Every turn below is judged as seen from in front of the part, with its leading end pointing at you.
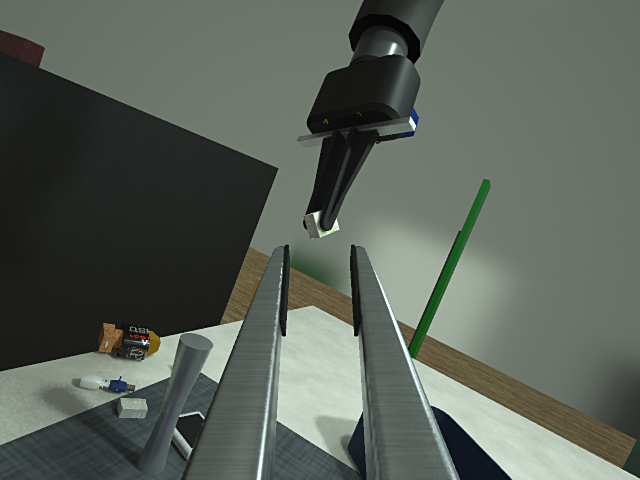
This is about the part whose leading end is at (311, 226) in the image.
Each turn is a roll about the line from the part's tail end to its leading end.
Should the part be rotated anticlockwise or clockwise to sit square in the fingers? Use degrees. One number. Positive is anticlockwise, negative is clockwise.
-9

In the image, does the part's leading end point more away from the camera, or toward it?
toward
